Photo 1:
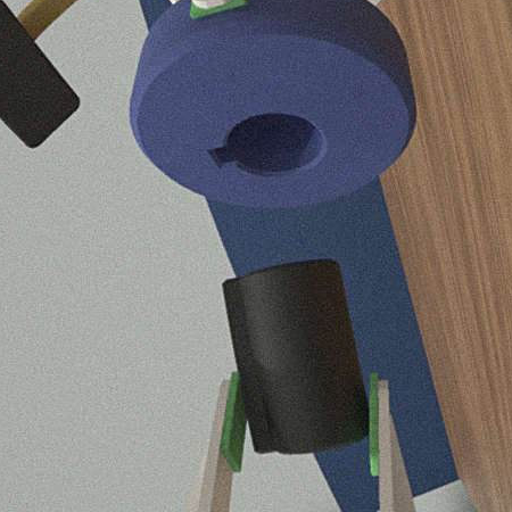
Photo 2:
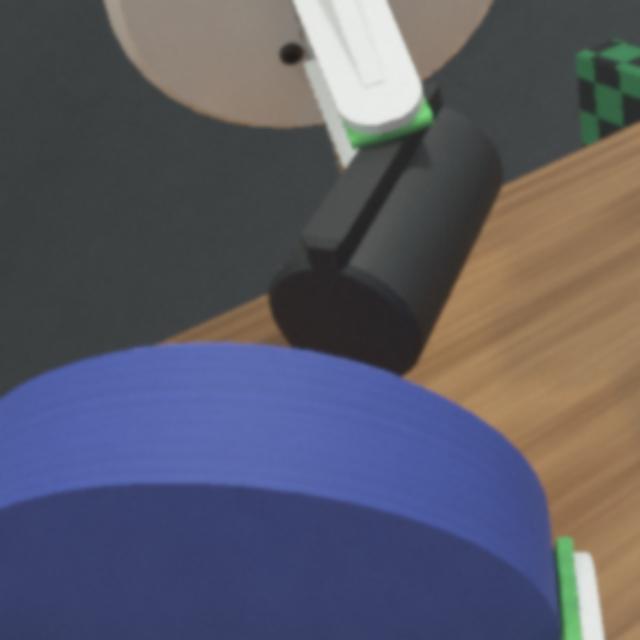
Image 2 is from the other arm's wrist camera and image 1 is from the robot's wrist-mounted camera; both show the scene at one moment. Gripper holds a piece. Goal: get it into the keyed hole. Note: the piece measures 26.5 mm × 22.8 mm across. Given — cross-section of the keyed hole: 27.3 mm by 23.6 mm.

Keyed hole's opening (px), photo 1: (275, 147)
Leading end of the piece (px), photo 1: (288, 268)
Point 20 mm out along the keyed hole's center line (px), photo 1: (275, 217)
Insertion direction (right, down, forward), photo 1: [-0.09, -0.82, 0.56]
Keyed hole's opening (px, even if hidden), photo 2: (286, 515)
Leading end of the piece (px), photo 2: (341, 328)
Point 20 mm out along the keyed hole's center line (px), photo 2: (296, 383)
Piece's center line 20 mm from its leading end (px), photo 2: (393, 236)
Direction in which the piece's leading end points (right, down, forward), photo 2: [-0.35, 0.59, -0.73]
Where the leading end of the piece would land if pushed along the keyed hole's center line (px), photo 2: (332, 521)
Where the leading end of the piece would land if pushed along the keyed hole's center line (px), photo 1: (286, 158)
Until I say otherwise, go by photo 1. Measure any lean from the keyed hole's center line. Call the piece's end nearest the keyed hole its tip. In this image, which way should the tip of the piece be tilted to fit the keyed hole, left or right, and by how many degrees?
Right, 8.9 degrees
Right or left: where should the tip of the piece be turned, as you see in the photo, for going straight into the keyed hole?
right
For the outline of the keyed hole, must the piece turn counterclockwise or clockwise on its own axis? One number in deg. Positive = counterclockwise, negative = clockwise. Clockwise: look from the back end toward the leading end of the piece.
+10.3
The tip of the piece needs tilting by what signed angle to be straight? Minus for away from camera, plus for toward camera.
-18.9°
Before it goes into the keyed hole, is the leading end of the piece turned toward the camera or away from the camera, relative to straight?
toward
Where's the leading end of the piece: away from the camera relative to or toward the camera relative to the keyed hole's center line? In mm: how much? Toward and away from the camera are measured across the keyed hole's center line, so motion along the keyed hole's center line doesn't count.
5 mm away
